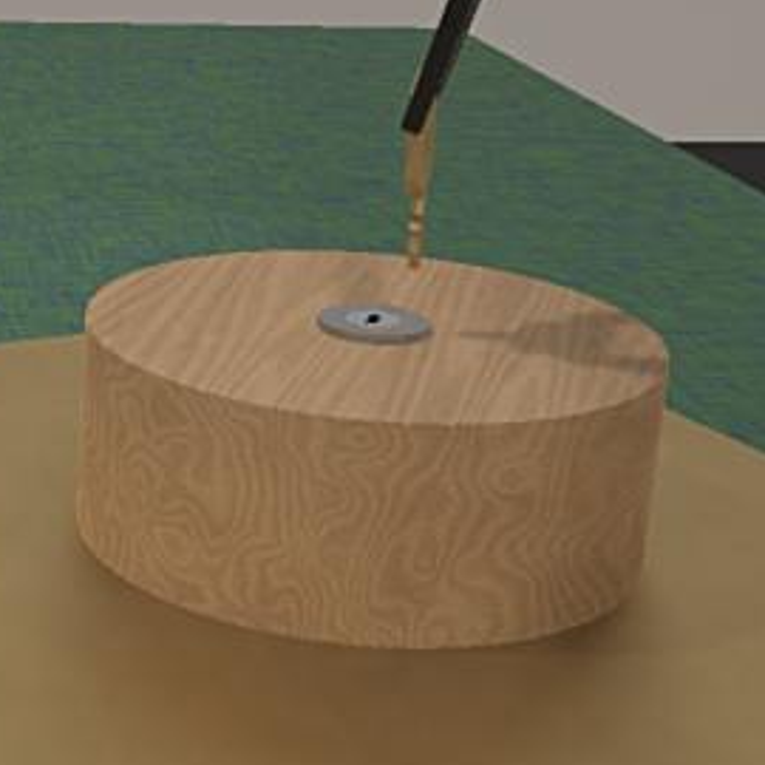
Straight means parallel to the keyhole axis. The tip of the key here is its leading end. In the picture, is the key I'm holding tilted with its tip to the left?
No
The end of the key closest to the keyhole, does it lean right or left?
It leans right.
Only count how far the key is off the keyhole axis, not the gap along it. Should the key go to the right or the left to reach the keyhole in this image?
The left
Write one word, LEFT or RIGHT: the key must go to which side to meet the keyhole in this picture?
LEFT
